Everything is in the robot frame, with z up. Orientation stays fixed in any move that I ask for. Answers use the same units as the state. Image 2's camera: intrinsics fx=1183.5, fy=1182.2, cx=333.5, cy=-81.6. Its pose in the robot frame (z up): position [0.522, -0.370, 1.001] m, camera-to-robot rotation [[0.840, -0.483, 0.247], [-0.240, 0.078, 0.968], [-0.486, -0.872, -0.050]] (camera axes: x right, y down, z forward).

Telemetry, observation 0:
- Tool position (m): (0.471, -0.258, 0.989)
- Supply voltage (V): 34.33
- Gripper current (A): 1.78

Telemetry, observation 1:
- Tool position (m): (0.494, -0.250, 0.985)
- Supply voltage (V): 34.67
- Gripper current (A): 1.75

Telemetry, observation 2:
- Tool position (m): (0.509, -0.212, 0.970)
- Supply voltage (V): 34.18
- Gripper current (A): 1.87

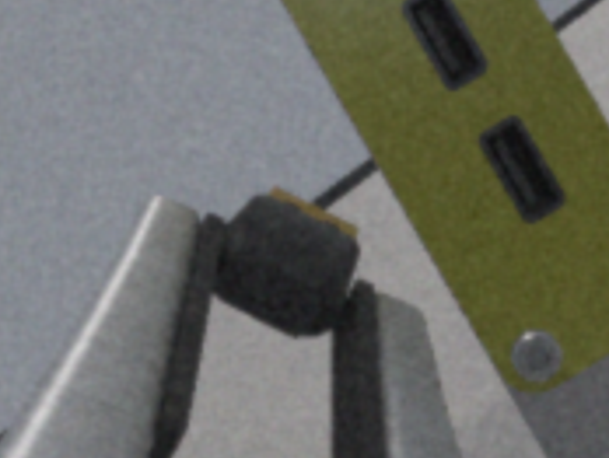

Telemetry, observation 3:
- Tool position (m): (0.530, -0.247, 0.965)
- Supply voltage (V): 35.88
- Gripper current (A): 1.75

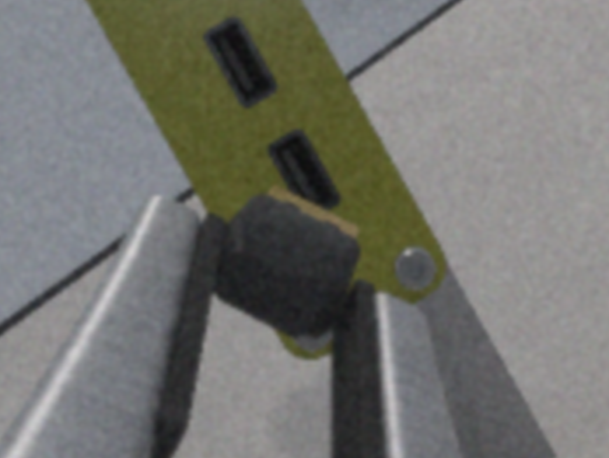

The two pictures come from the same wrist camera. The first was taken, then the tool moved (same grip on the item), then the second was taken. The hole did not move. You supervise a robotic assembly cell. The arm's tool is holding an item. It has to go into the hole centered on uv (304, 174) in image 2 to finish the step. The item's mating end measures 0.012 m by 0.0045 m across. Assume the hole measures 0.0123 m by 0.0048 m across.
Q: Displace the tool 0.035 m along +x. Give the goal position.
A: (0.565, -0.247, 0.965)
